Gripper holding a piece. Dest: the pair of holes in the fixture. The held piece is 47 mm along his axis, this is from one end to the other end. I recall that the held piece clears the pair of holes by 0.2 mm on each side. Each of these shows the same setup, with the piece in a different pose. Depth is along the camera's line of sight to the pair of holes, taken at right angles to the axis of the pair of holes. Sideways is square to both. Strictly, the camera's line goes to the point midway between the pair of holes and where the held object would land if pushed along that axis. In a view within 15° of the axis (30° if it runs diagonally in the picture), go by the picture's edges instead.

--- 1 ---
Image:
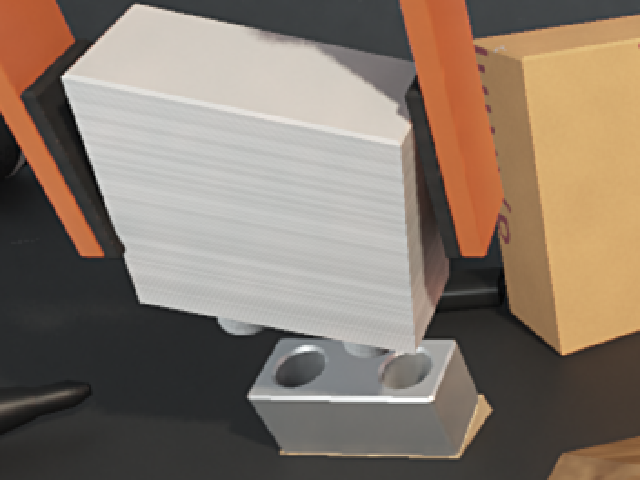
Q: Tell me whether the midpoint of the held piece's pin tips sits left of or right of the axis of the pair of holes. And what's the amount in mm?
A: left, 2.8 mm
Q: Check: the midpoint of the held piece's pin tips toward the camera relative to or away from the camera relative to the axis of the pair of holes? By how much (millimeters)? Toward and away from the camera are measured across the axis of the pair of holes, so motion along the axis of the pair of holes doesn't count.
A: toward, 3.3 mm
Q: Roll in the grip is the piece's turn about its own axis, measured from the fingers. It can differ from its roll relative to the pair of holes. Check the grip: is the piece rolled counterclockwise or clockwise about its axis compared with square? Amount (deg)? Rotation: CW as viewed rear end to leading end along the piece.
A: clockwise, 5 degrees

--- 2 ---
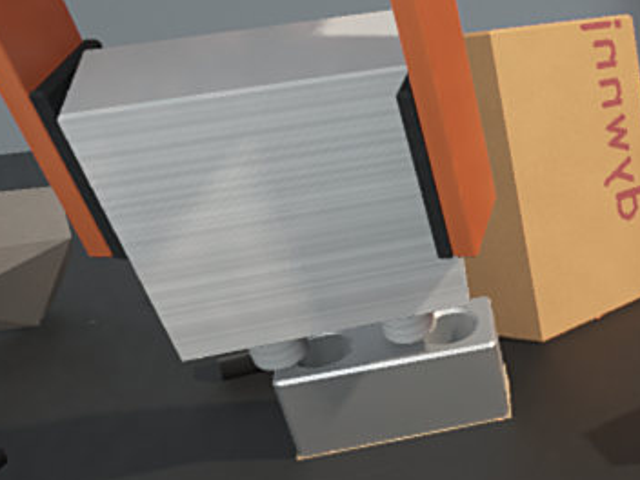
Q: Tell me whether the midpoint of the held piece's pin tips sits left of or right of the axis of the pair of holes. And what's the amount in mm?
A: left, 5.3 mm
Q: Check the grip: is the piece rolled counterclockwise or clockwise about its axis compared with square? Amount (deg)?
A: counterclockwise, 17 degrees

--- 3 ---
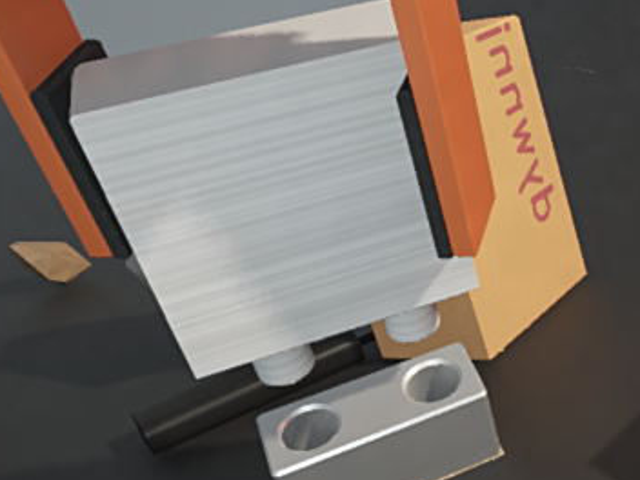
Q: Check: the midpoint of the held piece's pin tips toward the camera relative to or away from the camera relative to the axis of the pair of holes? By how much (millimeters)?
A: away, 4.1 mm
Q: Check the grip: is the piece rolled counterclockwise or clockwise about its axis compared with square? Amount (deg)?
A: counterclockwise, 28 degrees

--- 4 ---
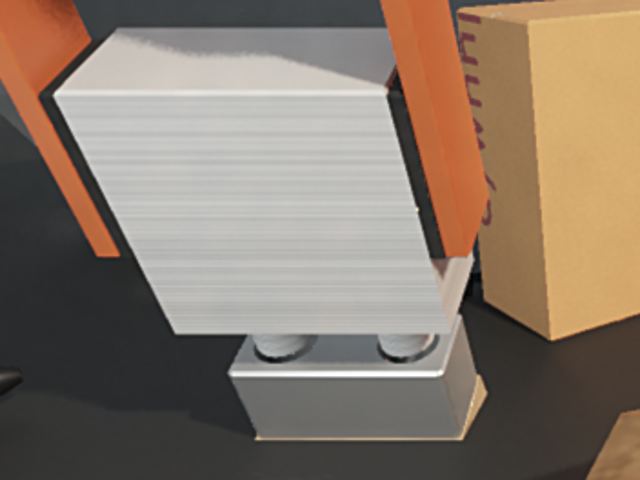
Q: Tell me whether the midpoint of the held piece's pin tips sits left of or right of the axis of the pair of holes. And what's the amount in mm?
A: 0.0 mm
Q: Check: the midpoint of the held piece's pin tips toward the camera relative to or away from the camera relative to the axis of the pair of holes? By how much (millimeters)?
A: 0.0 mm
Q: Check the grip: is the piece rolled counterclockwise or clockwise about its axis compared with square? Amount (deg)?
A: 0 degrees

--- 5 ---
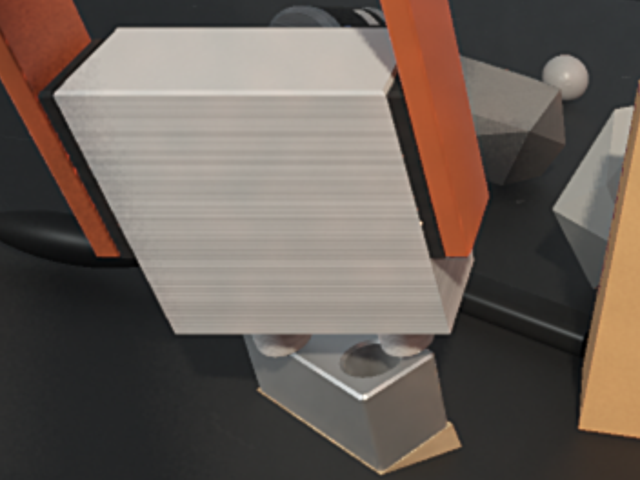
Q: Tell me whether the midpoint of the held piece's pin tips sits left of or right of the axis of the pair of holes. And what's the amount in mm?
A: right, 1.6 mm
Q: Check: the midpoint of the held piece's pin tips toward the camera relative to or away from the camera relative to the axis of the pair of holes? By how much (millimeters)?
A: toward, 4.4 mm
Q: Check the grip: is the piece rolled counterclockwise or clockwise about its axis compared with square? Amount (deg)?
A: 0 degrees

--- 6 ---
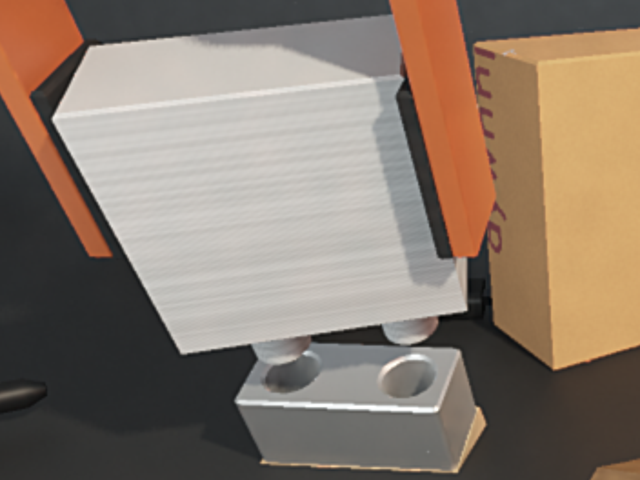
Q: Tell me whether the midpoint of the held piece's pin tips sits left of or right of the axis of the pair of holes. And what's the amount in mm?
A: right, 1.7 mm
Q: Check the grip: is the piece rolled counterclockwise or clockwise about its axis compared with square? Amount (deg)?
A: counterclockwise, 12 degrees

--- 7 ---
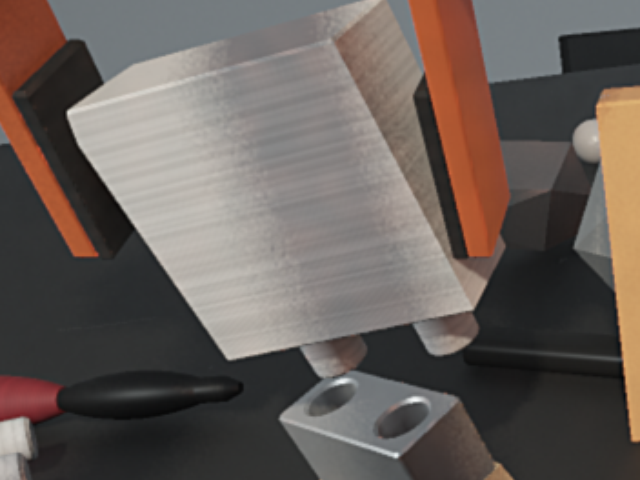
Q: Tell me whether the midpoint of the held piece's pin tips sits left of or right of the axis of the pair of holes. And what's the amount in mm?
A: right, 7.9 mm
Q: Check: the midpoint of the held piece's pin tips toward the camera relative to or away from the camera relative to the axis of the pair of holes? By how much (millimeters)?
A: toward, 9.2 mm
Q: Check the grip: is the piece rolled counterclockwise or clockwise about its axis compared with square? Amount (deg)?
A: clockwise, 4 degrees

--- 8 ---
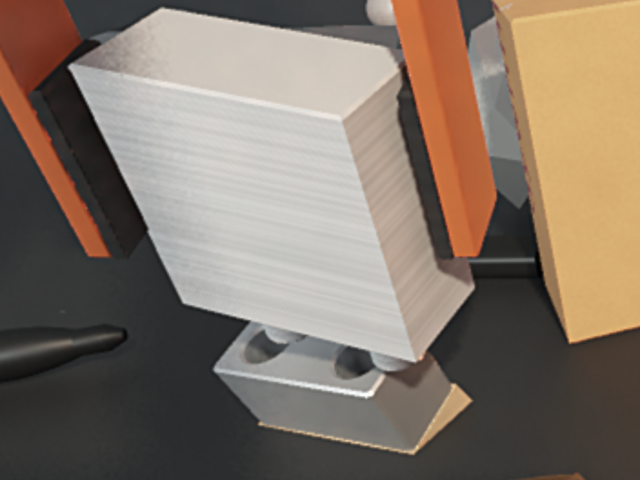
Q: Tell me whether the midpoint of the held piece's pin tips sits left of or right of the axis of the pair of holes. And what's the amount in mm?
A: right, 4.5 mm
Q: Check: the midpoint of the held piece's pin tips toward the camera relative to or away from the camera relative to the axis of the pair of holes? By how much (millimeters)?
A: toward, 7.4 mm
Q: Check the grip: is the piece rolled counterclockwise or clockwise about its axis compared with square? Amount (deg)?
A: clockwise, 18 degrees
